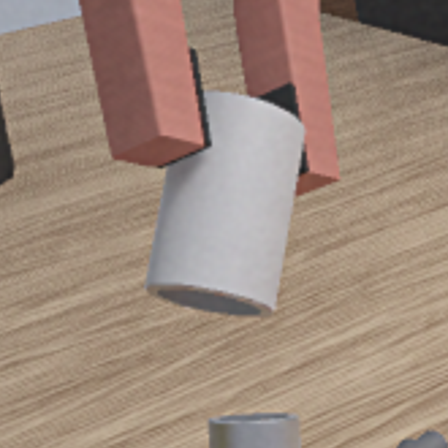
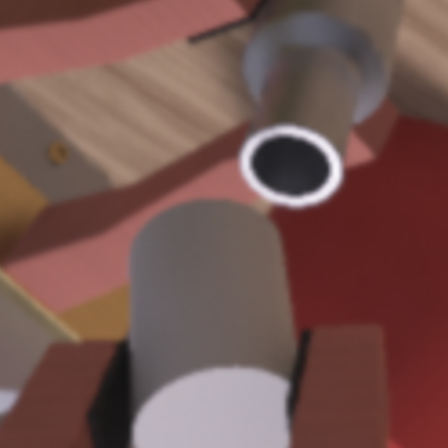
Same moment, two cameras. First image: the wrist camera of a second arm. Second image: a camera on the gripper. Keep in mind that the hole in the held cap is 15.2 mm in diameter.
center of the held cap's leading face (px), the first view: (209, 302)
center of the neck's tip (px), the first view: (254, 417)
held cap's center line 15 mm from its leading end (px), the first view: (227, 206)
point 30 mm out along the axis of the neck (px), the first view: (245, 223)
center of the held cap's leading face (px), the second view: (205, 252)
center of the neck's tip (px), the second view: (291, 166)
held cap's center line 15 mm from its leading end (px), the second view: (213, 337)
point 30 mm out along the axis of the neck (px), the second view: (249, 322)
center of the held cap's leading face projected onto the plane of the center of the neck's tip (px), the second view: (233, 165)
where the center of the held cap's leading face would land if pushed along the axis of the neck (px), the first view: (215, 422)
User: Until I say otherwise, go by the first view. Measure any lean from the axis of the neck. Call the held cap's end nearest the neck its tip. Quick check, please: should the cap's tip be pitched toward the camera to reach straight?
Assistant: No
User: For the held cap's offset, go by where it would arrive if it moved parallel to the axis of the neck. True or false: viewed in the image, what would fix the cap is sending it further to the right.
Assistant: True
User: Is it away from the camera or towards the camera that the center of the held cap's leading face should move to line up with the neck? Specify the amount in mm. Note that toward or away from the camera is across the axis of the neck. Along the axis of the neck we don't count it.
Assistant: 5 mm away
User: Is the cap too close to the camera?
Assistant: Yes.
